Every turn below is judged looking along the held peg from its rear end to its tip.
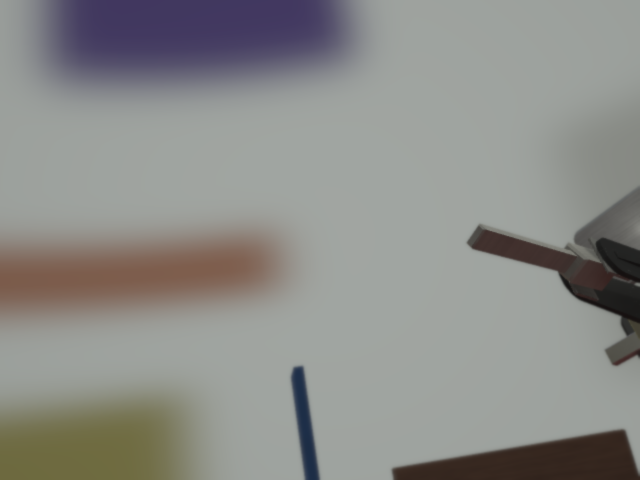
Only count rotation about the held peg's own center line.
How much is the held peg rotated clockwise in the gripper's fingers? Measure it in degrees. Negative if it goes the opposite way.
18.1
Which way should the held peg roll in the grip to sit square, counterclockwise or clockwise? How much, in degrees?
Counterclockwise, 18.1 deg
